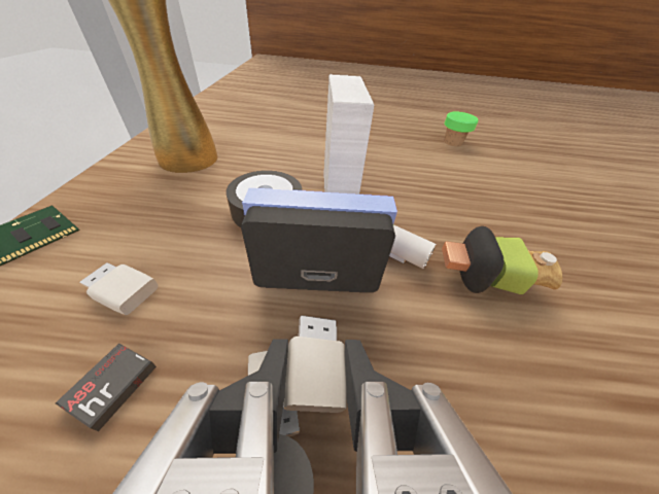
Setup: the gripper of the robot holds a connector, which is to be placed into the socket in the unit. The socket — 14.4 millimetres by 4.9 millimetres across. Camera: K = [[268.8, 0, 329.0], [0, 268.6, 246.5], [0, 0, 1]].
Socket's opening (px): (319, 276)
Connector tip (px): (316, 320)
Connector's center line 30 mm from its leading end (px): (315, 408)
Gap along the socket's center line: 24 mm
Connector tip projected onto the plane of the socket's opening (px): (319, 272)
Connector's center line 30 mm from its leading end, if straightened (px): (312, 406)

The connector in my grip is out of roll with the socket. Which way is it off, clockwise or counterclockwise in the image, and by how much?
Clockwise, by 15°.

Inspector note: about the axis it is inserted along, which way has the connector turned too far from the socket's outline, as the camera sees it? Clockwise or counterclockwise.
clockwise

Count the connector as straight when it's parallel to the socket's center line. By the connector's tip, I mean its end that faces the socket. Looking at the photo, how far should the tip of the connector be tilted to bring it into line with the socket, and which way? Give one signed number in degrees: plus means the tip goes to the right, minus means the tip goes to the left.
2°
